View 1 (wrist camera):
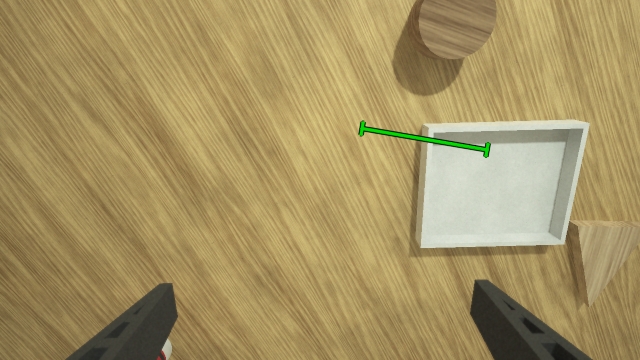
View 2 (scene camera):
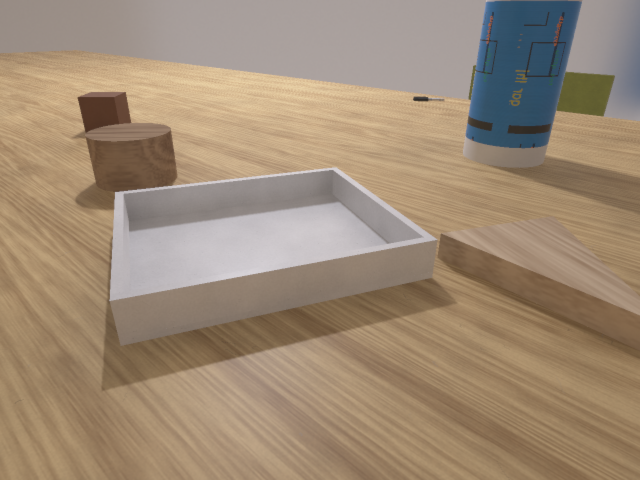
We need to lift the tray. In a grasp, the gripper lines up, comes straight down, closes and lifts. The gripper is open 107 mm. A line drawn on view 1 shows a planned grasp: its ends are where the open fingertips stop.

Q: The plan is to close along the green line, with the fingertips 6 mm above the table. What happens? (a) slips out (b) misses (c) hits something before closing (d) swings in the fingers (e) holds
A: e
